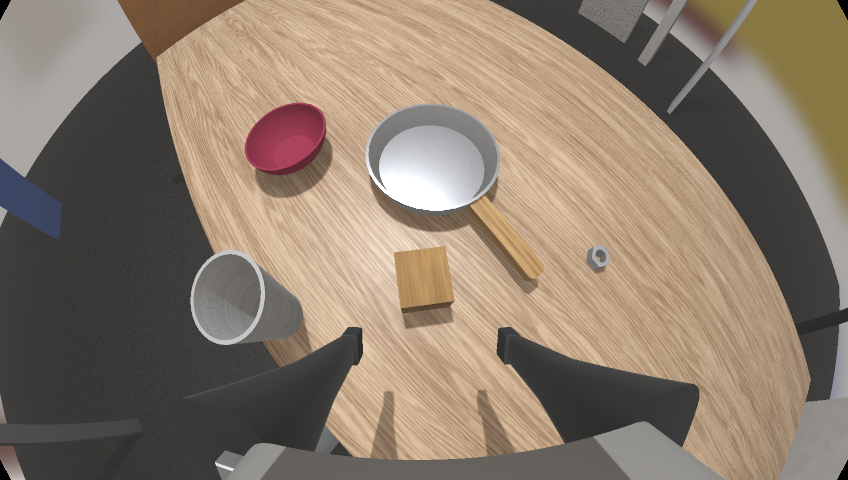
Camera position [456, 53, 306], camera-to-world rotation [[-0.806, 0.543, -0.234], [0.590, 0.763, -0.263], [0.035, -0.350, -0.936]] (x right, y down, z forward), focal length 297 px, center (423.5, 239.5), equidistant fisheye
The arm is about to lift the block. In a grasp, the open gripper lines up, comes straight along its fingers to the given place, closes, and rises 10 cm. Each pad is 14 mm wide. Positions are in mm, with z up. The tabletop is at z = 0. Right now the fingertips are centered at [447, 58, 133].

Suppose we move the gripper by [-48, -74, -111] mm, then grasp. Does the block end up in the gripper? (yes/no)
yes
